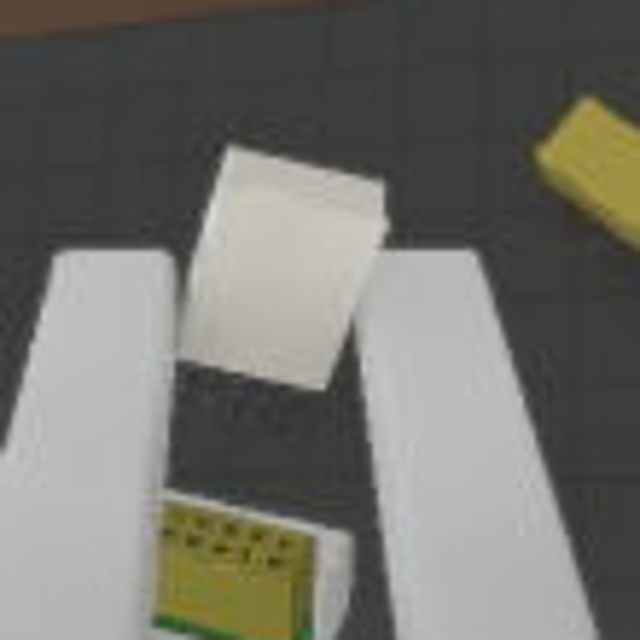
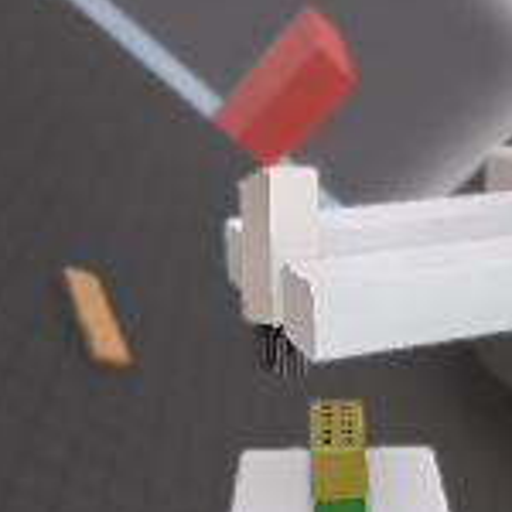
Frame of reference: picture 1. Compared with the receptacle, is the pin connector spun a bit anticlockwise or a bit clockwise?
anticlockwise

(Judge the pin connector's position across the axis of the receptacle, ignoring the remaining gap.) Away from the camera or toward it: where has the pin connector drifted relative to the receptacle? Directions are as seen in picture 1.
Away from it

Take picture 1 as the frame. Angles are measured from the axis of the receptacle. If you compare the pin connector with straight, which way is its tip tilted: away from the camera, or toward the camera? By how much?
Away from the camera, 6 degrees

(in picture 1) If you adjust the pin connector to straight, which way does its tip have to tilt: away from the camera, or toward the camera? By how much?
Toward the camera, 6 degrees

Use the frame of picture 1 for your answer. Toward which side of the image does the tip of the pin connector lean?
Left
